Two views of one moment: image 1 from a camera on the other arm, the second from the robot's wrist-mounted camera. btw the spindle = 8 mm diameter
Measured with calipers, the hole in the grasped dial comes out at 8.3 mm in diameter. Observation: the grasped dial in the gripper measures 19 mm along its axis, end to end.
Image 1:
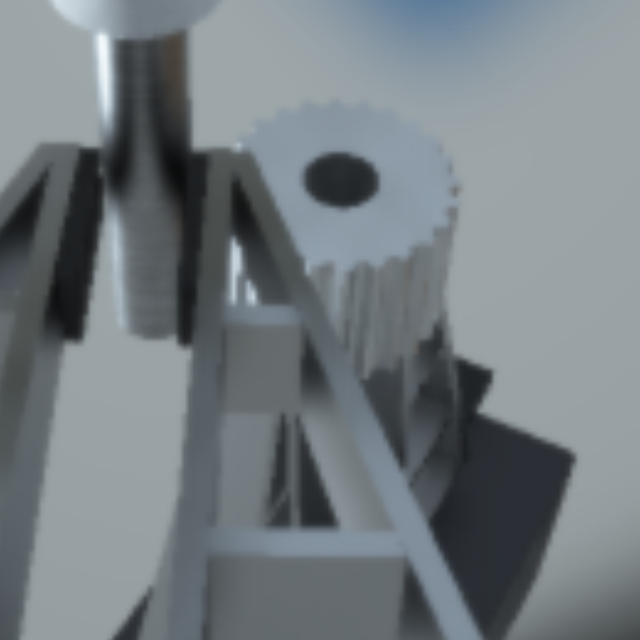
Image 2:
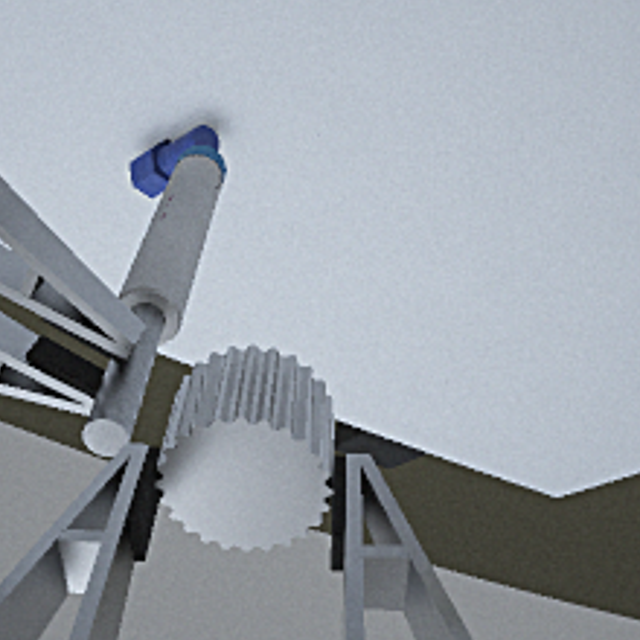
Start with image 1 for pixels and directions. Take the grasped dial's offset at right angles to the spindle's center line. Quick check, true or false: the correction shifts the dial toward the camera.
True
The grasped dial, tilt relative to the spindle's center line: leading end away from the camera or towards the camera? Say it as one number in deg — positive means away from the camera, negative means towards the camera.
1
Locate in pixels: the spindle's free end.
(155, 308)
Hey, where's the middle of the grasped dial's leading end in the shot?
(341, 180)
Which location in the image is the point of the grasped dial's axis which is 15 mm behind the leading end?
(333, 272)
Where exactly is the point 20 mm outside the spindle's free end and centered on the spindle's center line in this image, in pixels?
(163, 424)
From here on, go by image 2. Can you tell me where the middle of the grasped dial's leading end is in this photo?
(254, 412)
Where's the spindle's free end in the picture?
(105, 438)
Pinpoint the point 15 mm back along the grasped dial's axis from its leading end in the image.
(245, 472)
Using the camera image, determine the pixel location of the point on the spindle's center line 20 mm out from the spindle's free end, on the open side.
(79, 517)
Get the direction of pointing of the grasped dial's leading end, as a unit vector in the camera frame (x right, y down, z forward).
[0.01, -0.48, 0.88]
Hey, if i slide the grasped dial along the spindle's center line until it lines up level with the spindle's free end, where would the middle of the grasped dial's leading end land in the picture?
(254, 409)
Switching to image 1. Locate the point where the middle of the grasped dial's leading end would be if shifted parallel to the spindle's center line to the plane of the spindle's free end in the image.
(341, 174)
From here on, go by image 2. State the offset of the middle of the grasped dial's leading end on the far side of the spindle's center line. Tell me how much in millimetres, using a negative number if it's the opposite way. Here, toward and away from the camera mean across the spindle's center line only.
-13.2
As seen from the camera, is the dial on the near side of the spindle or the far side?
near
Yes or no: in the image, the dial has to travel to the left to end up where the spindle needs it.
Yes
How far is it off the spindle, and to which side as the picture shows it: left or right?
22.8 mm to the right
